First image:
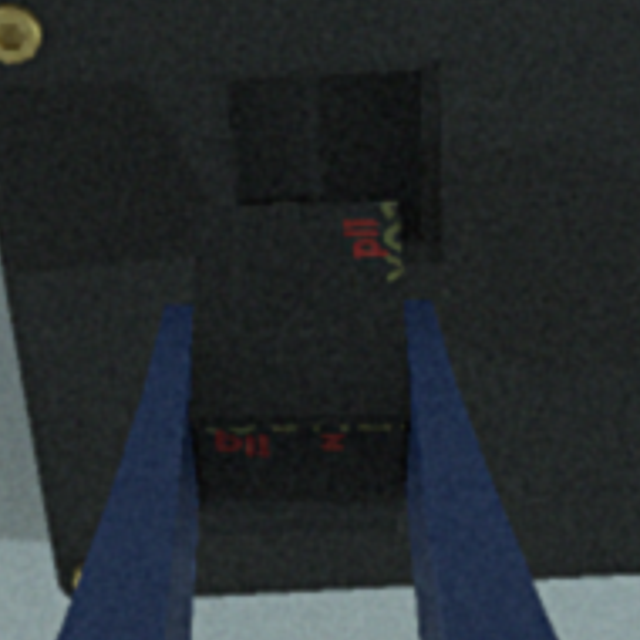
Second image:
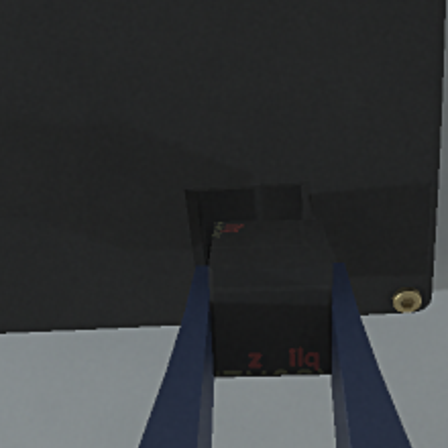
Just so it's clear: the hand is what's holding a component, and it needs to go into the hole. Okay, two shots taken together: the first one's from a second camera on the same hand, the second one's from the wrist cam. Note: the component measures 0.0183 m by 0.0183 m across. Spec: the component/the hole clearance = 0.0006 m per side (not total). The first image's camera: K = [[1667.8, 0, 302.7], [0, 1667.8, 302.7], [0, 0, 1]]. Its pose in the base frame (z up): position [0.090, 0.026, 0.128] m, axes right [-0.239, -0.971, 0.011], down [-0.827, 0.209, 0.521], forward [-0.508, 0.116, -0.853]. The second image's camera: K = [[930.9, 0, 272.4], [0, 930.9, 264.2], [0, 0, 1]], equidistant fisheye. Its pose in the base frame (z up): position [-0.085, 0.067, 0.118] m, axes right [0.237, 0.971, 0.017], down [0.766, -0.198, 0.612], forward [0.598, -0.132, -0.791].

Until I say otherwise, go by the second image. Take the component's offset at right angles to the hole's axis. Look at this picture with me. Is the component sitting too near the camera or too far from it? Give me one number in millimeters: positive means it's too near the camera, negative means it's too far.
+2.9 mm
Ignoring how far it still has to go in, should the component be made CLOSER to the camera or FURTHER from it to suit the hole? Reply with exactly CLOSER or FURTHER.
FURTHER
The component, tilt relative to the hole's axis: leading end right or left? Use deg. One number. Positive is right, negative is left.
0
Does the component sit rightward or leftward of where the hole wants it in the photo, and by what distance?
Rightward, 3.1 mm
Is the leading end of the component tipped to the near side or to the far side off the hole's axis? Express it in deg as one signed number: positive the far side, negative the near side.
19
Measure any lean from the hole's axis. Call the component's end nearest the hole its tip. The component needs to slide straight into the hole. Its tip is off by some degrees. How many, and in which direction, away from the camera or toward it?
19 degrees, away from the camera.
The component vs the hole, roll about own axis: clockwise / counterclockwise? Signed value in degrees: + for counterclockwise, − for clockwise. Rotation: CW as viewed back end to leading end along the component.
-2
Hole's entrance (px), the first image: (328, 170)
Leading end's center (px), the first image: (298, 264)
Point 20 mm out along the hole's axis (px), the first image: (333, 270)
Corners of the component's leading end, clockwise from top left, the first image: (204, 205), (390, 202), (385, 318), (214, 321)
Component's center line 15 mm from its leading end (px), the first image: (300, 391)
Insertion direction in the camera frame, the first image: [-0.01, -0.52, 0.85]
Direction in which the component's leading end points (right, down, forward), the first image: [-0.01, -0.78, 0.63]
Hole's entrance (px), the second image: (252, 236)
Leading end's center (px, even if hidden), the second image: (269, 270)
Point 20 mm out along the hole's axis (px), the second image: (252, 305)
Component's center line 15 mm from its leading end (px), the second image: (270, 300)
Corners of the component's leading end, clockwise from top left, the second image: (219, 224), (318, 221), (318, 314), (222, 316)
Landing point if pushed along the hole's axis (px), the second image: (268, 223)
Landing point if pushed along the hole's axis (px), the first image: (297, 196)
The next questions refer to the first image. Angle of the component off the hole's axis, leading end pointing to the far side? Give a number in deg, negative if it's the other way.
-19
